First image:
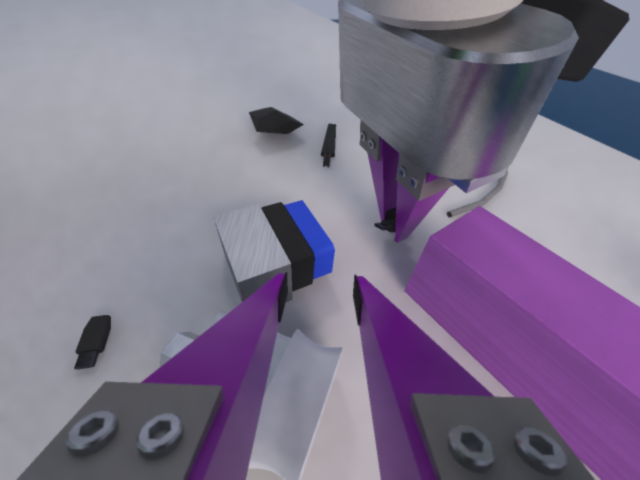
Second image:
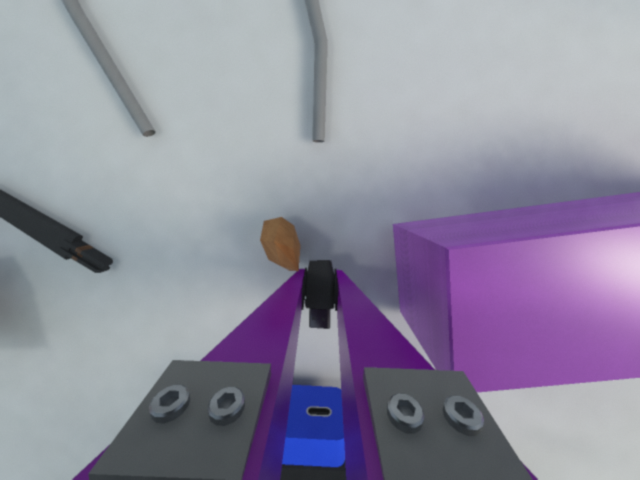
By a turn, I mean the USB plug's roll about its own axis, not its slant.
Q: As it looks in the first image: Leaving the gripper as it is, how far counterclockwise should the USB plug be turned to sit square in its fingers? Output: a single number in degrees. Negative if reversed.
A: -19.8
